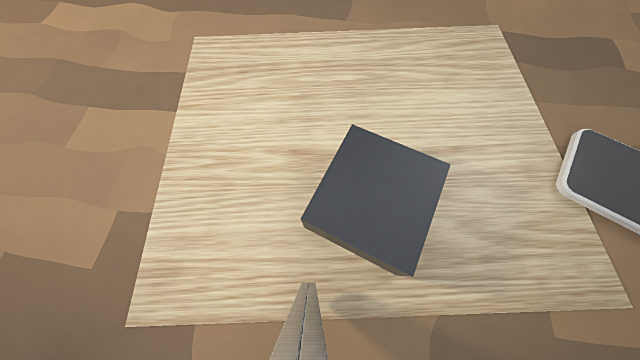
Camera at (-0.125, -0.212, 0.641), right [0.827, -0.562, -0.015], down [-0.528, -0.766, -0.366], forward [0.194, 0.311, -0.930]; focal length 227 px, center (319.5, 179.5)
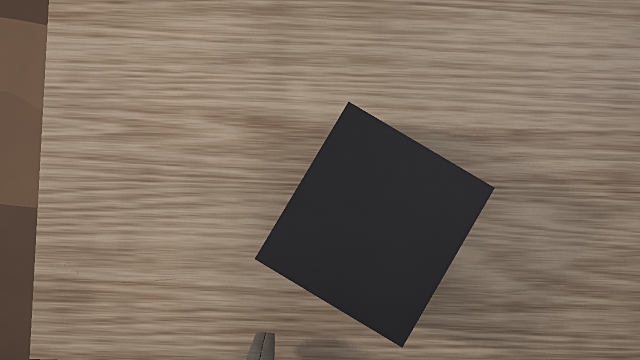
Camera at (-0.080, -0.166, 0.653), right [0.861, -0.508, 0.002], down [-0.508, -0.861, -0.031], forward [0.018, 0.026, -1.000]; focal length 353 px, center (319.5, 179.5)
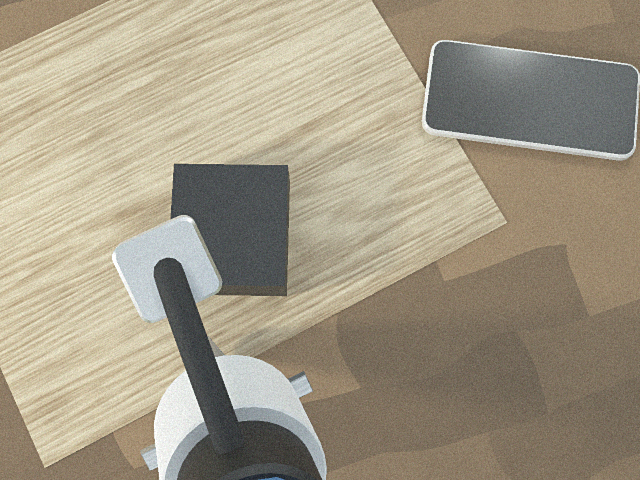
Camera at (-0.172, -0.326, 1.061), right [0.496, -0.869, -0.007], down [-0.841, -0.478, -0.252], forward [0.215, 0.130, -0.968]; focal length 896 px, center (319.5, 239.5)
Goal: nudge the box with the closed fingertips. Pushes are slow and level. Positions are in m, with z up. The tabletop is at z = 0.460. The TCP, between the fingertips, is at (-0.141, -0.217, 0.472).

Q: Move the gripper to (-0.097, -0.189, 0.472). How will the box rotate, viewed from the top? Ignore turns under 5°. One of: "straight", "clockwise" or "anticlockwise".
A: clockwise
